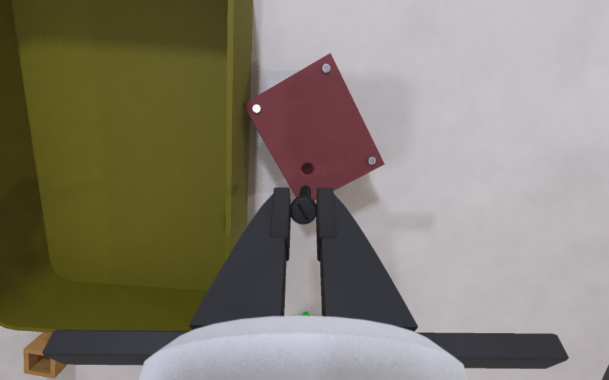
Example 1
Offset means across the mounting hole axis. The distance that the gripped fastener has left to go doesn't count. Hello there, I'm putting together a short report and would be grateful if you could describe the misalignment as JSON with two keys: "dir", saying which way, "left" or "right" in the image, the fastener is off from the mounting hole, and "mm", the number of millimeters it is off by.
{"dir": "left", "mm": 1.1}
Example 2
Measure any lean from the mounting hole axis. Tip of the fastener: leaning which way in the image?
Right
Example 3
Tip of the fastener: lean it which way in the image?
Left
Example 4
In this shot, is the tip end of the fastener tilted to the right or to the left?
It's tilted to the right.
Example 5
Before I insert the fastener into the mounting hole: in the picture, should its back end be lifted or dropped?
Dropped
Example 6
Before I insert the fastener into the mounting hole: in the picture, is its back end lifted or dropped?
Lifted
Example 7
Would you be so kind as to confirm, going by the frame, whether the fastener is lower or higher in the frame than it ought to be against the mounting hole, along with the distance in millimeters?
Lower, 4.7 mm
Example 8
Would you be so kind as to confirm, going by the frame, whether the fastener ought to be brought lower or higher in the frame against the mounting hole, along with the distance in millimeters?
Higher, 4.7 mm
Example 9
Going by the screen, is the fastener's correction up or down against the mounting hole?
The correction is up on the screen.
